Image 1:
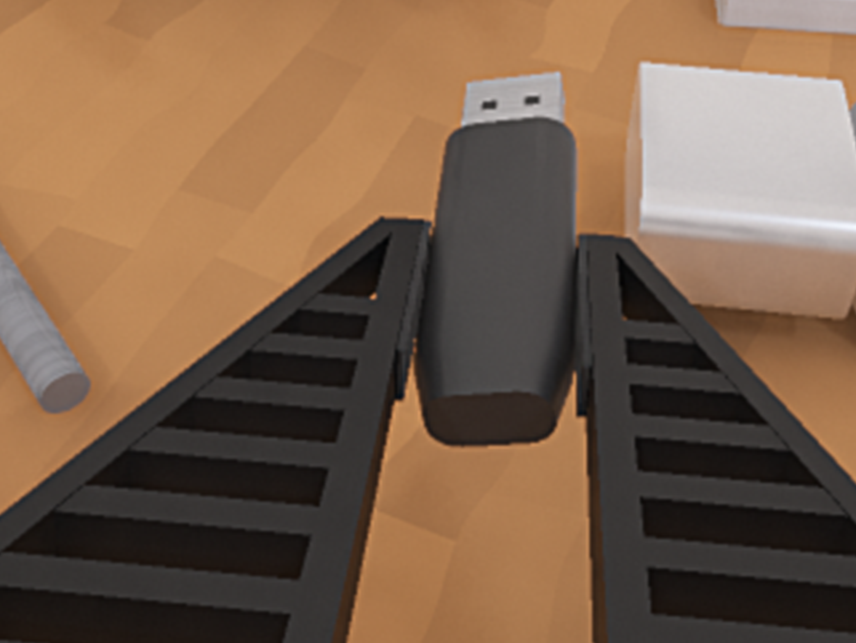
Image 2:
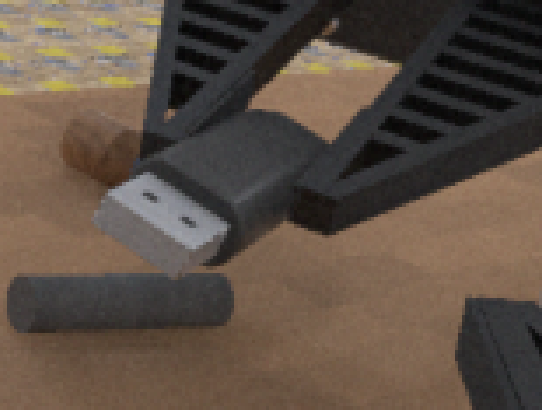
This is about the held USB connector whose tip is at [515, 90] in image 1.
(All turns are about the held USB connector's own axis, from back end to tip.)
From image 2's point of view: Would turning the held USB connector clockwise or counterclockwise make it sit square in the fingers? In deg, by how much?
counterclockwise, 13°

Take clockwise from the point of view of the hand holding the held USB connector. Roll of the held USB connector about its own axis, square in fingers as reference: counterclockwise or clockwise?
counterclockwise
